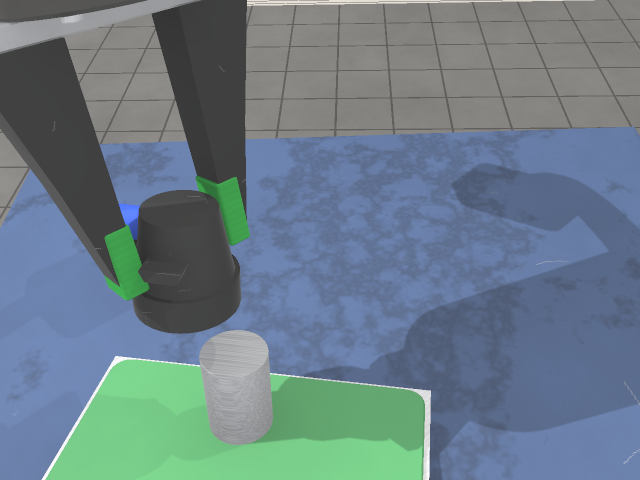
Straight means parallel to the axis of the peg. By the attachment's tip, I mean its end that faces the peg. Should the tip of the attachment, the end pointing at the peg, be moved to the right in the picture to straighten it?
Yes

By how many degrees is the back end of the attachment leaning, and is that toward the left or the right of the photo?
3°, toward the right.

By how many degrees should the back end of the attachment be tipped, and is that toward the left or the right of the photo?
3°, toward the left.

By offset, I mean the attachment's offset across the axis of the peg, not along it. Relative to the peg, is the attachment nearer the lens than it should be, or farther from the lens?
Farther

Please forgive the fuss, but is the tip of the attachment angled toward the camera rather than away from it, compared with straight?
Yes

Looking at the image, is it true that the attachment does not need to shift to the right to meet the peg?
No

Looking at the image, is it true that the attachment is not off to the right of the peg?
Yes
